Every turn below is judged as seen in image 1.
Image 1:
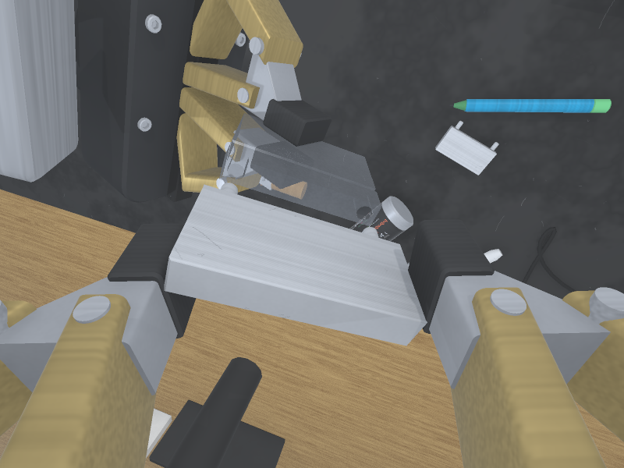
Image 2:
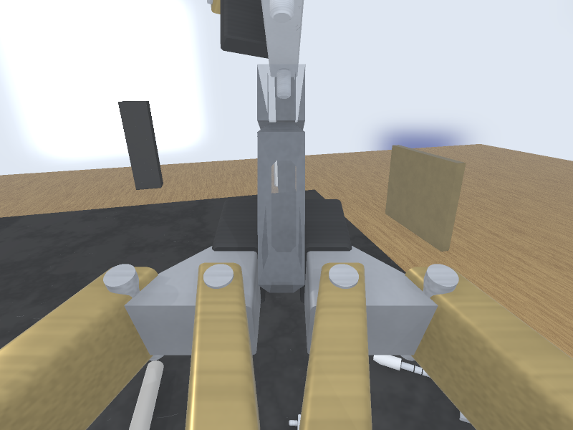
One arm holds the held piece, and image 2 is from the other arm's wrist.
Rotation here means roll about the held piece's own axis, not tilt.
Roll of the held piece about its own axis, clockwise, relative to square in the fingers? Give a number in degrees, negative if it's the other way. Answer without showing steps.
+21
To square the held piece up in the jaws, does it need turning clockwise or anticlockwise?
anticlockwise
